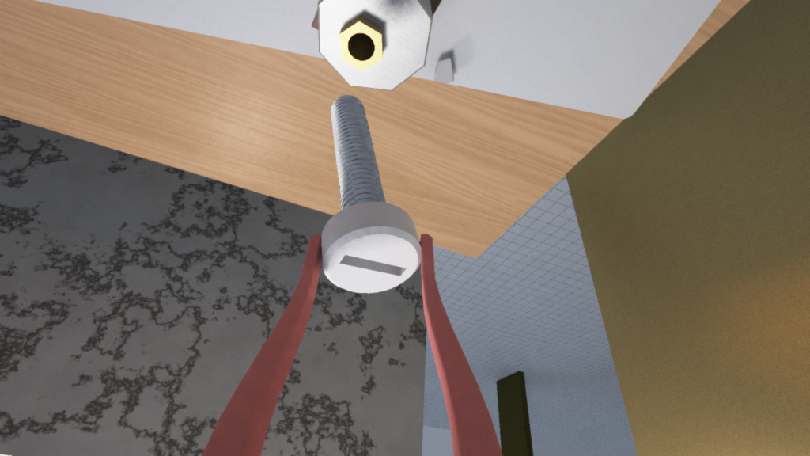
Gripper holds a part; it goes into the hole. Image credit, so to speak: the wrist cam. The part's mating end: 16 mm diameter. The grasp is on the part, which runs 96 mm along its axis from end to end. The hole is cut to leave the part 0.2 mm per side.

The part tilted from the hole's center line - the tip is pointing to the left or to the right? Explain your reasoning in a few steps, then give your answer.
Tip at (347, 109)
50 mm back along its center line: (358, 173)
If it were straight, that would be at (334, 175)
The difference has a component of 23.4 px to the right
At about 2.65 px/mm, that's 23.4 / 2.65 = 8.8 mm
Its rear end leans asin(8.8 / 50) = 10° that way, so its tip points to the left
=> left
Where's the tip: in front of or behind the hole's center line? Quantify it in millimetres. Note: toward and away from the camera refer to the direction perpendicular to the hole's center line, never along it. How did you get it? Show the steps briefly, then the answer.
Tip at (347, 109), hole at (361, 47)
Gap along the axis ≈ 70.5 mm
Pushed straight in, it lands at (359, 50)
Its miss has a component of 4.0 px away from the viewer
Scale that way ≈ 1.69 px/mm
Offset = 4.0 / 1.69 = 2.4 mm
=> behind, 2.4 mm
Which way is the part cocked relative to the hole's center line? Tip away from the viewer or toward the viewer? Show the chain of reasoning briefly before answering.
If it were straight, the part would be seen about 30° from end-on
It's seen about 28° from end-on
Its rear end leans 30 - 28 = 2° toward the viewer, so its tip points away from the viewer
=> away
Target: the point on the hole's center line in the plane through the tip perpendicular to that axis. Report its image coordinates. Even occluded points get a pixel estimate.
(349, 105)
